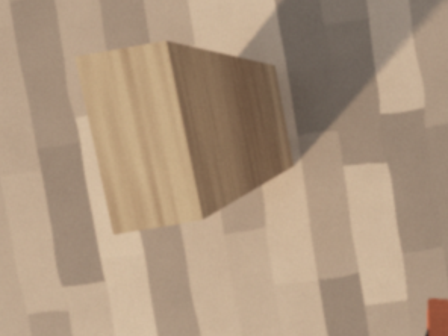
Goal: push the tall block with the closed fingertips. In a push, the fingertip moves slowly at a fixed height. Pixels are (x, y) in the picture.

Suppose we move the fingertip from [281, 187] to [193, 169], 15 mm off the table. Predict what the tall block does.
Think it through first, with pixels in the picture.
In the picture, it goes mostly left.
The center of mass is at [216, 127]. Projected to the push's height, it's at [250, 121].
The push's line passes below the center of mass.
Pushing left, below the center of mass, turns it clockwise.
Answer: It slides, and turns clockwise by about 20° (seen from above).
